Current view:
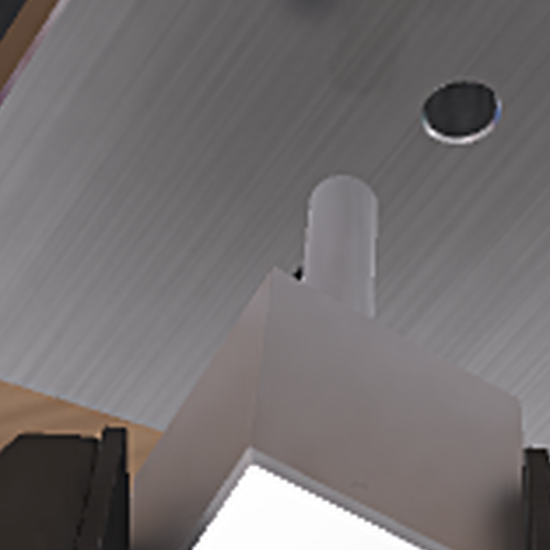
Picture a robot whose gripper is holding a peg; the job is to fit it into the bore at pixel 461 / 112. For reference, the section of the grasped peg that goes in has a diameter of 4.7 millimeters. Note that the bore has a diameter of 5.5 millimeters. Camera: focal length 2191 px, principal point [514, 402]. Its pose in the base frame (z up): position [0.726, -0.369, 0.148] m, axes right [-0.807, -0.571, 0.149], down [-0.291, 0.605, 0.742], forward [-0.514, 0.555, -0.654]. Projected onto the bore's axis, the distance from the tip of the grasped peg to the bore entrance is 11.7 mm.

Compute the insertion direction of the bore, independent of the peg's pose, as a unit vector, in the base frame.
[0.00, 0.00, -1.00]
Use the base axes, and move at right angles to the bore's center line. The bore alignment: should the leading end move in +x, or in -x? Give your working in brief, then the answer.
Move right ≈ 9.5 mm, along [-0.76, -0.65, 0.00]
Move away from the camera ≈ 3.7 mm, along [-0.65, 0.76, 0.00]
x: 9.5 × -0.76 + 3.7 × -0.65 = -9.6 mm
=> -x
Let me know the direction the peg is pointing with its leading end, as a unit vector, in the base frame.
[-0.26, 0.19, -0.95]
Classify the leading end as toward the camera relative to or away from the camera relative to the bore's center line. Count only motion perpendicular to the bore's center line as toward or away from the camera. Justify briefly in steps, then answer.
Leading end at [343, 206], bore at [461, 112]
Gap along the axis ≈ 11.7 mm
Pushed straight in, it lands at [327, 96]
Its miss has a component of 38.5 px toward the camera
Scale that way ≈ 10.33 px/mm
Offset = 38.5 / 10.33 = 3.7 mm
=> Toward
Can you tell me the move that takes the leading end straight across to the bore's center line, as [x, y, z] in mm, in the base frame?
[-9.7, -3.3, 0.0]
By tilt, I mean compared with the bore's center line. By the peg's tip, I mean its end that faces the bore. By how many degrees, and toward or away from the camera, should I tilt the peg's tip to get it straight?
18 degrees, toward the camera.
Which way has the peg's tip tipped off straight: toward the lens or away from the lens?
Away from the lens, by 18°.
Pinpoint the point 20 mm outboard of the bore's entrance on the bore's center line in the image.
[500, 303]
